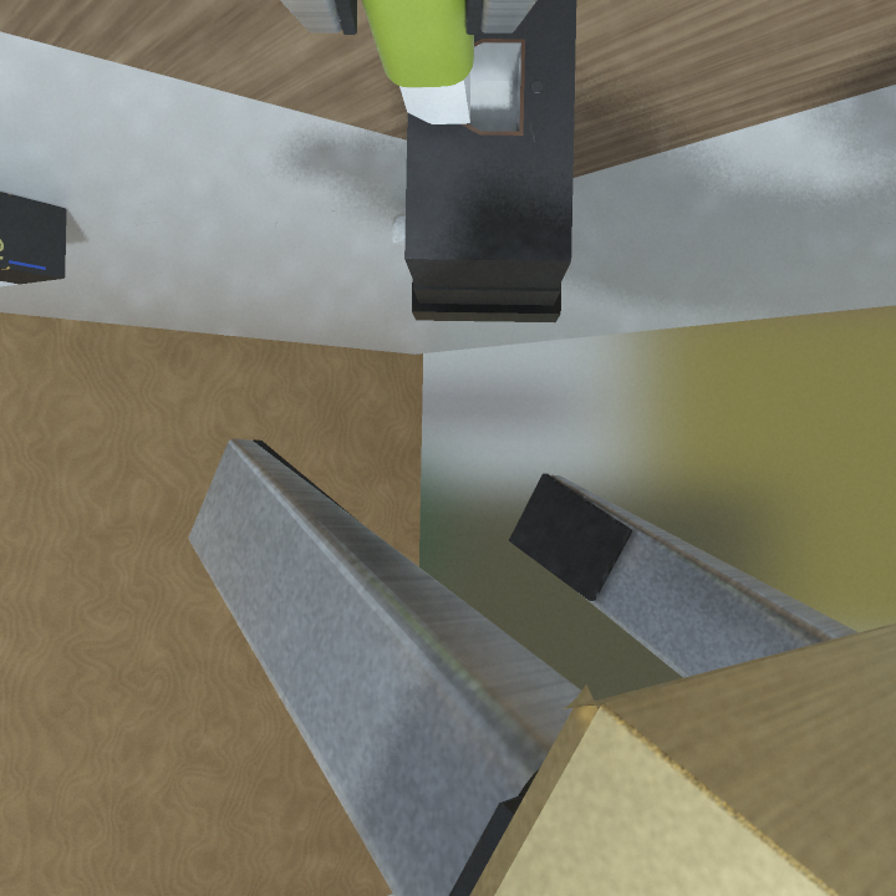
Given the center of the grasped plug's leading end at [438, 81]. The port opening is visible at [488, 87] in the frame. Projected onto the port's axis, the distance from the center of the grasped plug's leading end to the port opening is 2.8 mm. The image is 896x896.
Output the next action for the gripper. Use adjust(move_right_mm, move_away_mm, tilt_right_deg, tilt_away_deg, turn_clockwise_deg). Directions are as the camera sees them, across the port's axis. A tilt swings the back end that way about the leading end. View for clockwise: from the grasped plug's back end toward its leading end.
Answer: adjust(8.4, -0.3, 3, -4, 1)
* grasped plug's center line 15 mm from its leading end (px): [429, 37]
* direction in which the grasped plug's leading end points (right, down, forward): [0.08, 0.07, 0.99]
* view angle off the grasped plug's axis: 25°
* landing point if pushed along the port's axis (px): [439, 88]
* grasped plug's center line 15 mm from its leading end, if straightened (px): [434, 44]
